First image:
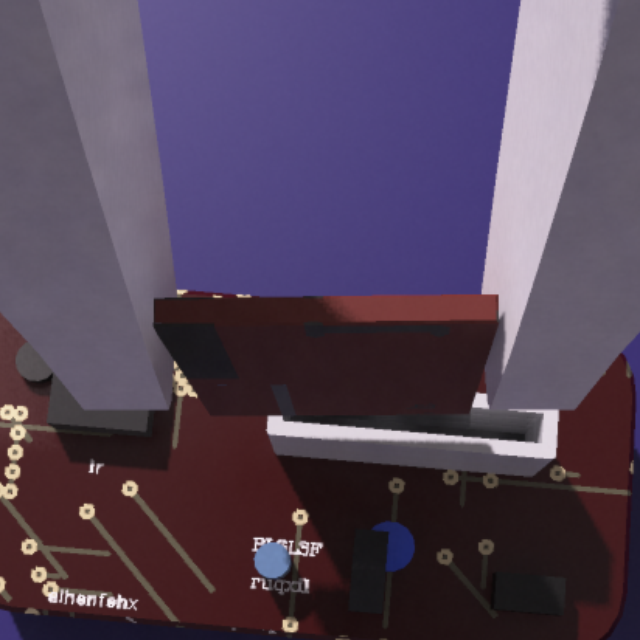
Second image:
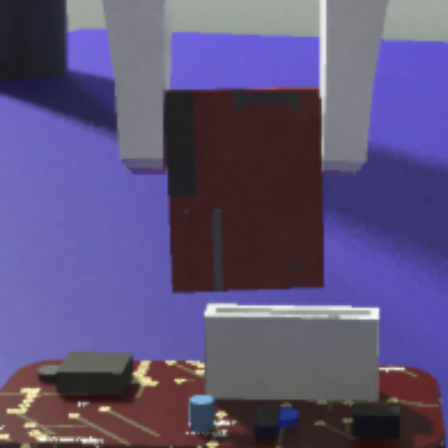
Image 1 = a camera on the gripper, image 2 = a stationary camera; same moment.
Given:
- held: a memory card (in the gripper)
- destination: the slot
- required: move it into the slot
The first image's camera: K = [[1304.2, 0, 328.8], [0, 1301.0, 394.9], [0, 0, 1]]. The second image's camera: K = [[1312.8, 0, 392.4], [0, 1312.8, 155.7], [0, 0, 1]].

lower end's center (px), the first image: (339, 404)
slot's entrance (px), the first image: (413, 417)
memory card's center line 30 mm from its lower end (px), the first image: (325, 317)
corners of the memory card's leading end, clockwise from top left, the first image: (211, 394), (468, 392), (469, 414), (211, 416)
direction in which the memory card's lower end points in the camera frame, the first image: [0.04, 0.21, 0.98]
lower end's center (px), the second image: (248, 288)
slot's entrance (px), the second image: (292, 311)
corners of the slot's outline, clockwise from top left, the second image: (216, 307), (370, 310), (370, 316), (213, 313)
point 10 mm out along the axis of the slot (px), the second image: (293, 251)
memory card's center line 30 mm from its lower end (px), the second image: (243, 101)
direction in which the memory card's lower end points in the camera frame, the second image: [0.01, 0.99, 0.17]
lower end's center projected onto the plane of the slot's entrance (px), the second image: (248, 310)
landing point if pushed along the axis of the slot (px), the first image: (339, 411)

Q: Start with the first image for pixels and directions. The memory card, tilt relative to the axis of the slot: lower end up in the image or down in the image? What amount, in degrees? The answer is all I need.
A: down, 2 degrees

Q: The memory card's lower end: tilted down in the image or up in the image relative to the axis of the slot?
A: down

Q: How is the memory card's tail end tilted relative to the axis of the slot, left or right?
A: left

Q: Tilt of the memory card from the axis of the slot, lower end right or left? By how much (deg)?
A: right, 2 degrees

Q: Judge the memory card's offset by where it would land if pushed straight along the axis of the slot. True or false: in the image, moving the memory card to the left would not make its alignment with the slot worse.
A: False

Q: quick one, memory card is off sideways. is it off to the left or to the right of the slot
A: to the left

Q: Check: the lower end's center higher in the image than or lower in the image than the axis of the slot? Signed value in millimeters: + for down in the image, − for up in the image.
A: -1

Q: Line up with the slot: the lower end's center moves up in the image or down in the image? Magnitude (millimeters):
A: down, 1 mm

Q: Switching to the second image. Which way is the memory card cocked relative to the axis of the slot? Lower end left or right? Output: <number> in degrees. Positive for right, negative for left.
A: 2

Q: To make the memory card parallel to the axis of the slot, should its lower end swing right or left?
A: left

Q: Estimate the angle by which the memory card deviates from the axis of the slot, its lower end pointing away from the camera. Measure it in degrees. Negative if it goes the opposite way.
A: -2

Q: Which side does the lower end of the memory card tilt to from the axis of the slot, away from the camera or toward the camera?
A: toward
